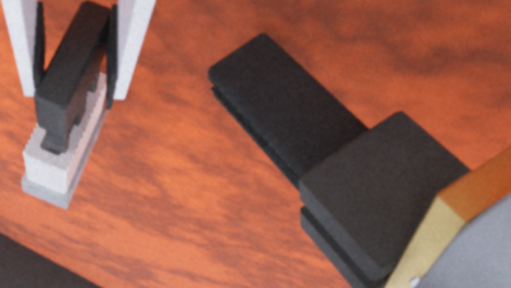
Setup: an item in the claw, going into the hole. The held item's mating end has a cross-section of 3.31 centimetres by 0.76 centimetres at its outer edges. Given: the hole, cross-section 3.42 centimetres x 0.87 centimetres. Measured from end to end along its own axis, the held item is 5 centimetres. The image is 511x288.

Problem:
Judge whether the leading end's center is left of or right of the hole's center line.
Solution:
Right
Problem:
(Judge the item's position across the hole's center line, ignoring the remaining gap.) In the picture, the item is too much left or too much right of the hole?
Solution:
Too much right
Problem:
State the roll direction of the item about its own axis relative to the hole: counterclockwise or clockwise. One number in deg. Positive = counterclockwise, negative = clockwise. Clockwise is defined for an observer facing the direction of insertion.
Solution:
-2
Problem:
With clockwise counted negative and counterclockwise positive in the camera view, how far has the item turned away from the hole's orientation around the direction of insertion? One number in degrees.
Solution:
-2°
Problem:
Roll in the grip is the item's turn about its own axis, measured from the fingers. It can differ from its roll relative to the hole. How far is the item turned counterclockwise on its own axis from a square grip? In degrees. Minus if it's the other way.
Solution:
-23
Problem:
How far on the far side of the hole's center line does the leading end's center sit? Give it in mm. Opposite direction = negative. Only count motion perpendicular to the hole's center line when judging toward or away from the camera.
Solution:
-2.5
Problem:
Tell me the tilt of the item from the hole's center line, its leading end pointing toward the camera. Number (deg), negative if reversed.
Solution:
0
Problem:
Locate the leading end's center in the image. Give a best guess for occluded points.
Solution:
[72, 115]
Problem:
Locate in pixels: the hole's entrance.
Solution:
[67, 113]
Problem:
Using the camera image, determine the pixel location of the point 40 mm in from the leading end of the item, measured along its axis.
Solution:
[74, 66]
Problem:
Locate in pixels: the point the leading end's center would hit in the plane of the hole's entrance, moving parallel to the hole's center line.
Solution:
[72, 119]
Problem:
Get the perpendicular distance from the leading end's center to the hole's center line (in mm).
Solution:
3.3 mm
